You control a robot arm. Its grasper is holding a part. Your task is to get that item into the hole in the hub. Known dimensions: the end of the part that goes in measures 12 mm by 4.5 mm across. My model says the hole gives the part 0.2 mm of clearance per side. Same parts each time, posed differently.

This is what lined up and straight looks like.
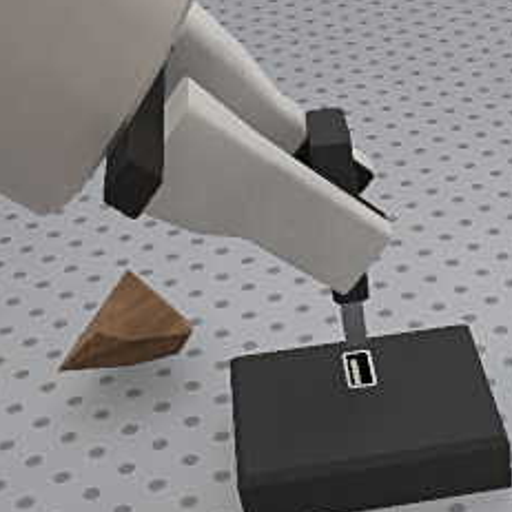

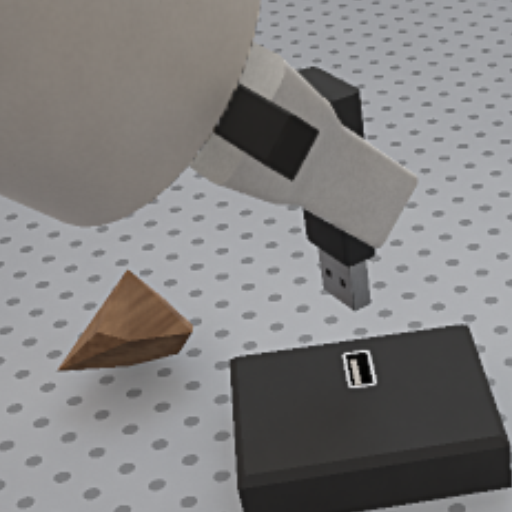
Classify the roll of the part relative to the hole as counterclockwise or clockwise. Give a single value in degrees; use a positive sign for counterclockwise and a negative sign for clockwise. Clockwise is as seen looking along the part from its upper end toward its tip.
29
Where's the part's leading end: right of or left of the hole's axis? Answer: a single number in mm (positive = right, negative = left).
-1
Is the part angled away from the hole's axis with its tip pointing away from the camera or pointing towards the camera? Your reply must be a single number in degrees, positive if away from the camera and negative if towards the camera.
0
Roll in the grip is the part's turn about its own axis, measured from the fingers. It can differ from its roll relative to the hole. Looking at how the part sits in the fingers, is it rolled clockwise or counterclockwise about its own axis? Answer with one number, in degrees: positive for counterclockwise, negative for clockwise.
0
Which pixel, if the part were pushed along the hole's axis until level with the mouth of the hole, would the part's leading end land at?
x=356, y=363

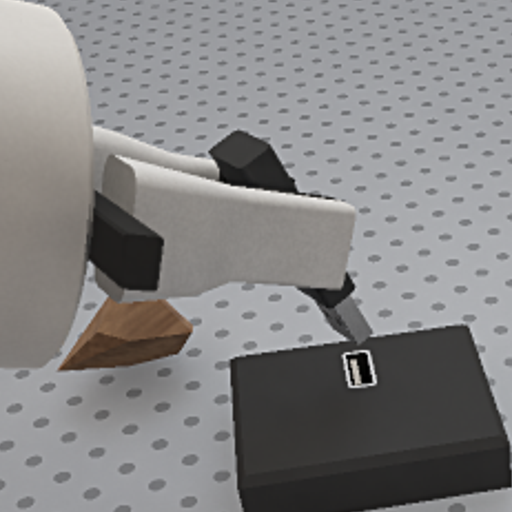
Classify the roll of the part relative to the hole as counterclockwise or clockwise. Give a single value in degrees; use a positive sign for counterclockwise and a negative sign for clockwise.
25
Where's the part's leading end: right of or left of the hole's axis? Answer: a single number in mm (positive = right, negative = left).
0
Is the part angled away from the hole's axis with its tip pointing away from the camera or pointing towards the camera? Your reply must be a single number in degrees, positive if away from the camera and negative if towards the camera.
1
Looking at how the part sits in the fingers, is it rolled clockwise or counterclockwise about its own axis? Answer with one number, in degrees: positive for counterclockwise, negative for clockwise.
0
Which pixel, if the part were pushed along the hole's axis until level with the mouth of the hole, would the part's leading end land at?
x=359, y=377

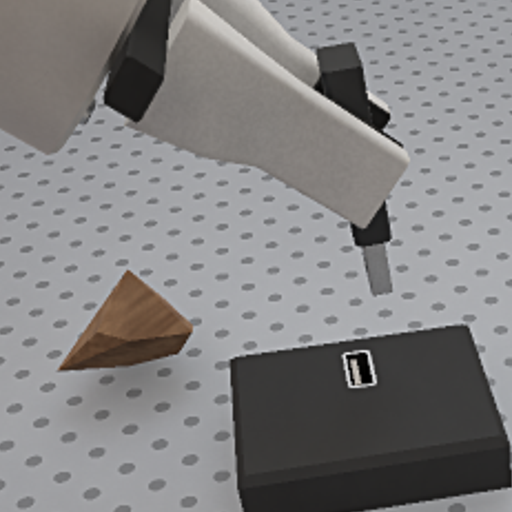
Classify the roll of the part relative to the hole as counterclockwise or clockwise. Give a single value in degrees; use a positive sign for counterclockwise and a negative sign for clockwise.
0
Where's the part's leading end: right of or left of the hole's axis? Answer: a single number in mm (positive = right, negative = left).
7
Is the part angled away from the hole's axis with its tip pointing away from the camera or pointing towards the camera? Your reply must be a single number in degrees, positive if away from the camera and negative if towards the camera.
-5
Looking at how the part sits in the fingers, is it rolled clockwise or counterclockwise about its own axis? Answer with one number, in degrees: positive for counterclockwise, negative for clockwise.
0
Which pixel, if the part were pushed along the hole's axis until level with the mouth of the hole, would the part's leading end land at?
x=388, y=365

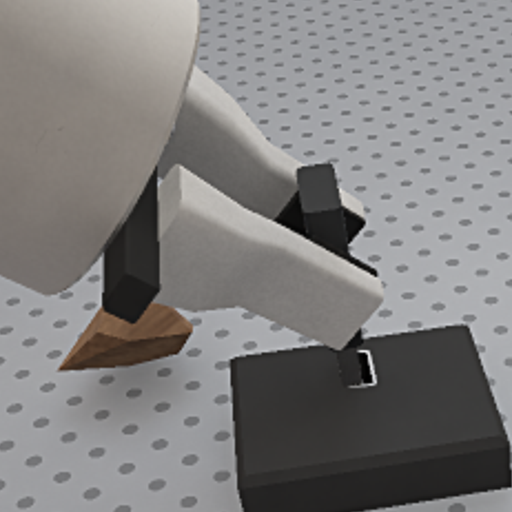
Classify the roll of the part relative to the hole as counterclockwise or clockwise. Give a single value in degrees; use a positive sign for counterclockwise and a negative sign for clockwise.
0
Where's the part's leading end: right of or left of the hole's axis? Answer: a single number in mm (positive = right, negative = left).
-2
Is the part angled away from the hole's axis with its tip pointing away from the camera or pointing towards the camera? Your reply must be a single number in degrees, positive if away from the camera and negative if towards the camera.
6
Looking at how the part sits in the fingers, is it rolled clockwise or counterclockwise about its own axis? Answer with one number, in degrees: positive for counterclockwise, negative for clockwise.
0
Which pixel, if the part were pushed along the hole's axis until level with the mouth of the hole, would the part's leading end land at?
x=349, y=370

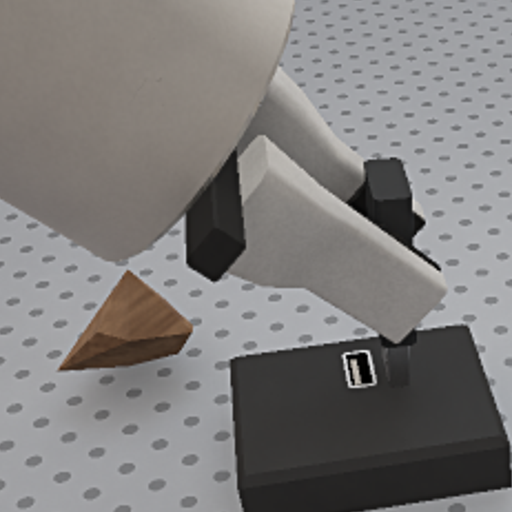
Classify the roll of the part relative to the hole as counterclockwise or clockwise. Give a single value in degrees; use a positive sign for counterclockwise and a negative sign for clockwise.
0
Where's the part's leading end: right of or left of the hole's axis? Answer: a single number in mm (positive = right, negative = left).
8
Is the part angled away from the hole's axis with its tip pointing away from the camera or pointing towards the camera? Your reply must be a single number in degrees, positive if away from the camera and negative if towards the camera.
2
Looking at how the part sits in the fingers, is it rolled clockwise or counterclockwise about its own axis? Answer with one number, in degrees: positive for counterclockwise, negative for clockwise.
0
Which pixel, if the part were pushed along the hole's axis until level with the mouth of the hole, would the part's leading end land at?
x=396, y=374

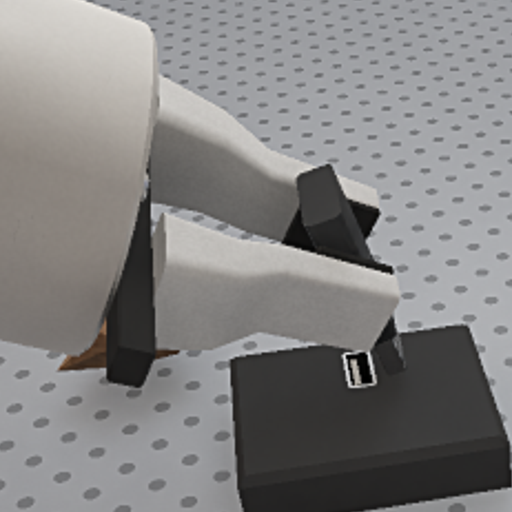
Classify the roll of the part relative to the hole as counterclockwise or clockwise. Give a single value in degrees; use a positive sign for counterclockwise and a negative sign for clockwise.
-2
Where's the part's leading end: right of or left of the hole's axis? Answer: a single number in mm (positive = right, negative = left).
8
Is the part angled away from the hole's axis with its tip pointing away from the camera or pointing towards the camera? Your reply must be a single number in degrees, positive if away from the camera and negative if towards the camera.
11
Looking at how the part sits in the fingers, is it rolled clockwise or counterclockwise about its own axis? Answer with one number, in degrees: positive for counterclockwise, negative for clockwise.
0
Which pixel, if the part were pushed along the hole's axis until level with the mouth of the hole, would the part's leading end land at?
x=394, y=367

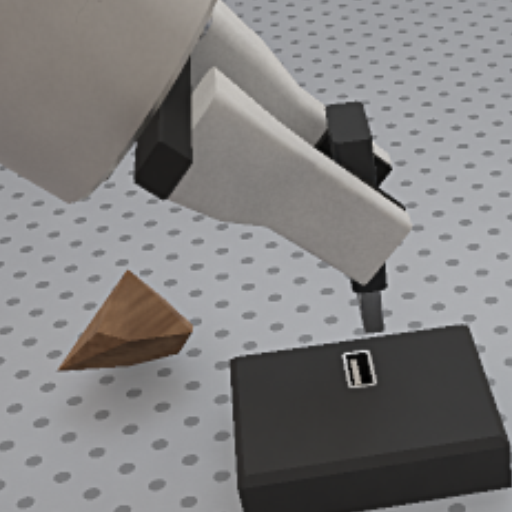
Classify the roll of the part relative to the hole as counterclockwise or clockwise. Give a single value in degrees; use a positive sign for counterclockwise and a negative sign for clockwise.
0
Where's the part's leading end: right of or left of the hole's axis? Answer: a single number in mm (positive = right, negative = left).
4
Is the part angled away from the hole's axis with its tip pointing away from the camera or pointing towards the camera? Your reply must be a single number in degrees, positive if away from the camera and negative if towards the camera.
3
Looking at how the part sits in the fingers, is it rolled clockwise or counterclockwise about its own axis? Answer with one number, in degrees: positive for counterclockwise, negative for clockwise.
0
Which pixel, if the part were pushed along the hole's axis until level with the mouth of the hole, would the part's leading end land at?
x=375, y=350
